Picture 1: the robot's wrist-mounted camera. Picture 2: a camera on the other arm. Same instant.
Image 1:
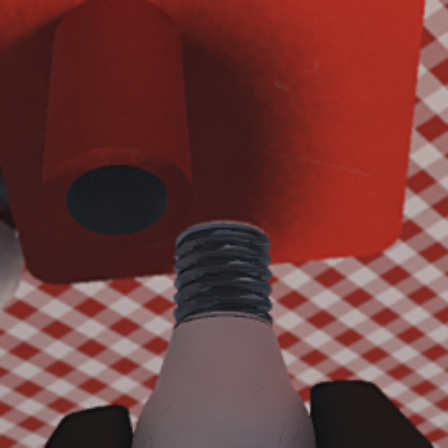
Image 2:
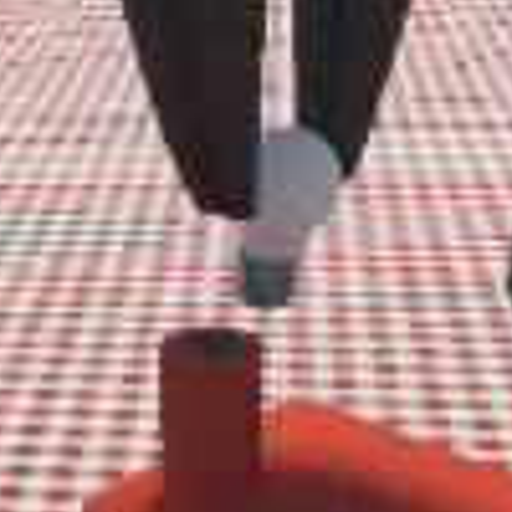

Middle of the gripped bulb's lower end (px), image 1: [222, 238]
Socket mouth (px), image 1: [117, 200]
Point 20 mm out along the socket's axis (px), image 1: [117, 334]
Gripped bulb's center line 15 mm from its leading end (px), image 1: [223, 360]
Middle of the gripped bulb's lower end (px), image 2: [261, 294]
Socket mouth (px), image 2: [210, 344]
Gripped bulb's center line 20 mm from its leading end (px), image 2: [279, 205]
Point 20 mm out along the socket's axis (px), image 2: [210, 243]
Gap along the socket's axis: 0.0067 m
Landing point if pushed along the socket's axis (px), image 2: [260, 327]
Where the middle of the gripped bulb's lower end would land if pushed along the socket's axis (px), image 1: [218, 198]
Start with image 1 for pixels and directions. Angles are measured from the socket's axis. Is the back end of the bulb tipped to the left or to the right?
left
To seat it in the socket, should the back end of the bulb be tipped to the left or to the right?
right
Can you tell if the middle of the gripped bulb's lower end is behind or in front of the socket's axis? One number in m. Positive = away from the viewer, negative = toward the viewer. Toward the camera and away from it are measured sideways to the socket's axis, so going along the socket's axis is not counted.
0.0008
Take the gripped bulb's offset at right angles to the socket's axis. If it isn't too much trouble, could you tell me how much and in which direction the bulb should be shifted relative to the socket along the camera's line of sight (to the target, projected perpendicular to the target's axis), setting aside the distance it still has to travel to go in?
0.8 mm toward the camera
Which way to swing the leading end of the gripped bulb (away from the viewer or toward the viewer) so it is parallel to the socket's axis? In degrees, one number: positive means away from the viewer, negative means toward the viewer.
16
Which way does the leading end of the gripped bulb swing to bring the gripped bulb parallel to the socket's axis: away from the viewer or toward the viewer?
Away
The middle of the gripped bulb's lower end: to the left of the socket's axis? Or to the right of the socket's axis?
Right
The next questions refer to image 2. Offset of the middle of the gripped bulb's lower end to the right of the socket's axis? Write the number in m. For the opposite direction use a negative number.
0.0094
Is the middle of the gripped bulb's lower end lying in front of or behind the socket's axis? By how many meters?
0.0088 m behind
